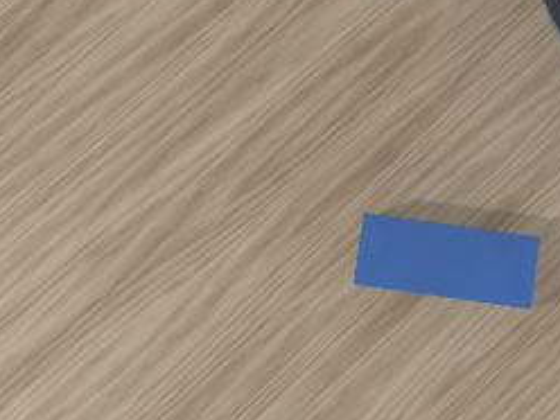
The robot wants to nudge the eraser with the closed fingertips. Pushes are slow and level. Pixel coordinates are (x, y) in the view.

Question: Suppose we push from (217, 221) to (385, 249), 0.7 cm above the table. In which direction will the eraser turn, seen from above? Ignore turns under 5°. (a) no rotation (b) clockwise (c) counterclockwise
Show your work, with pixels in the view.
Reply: In the view, it goes mostly right.
The center of mass is at (447, 261).
The push's line passes through the center of mass.
Pushing right, through the center of mass, slides it with almost no turn.
Answer: a
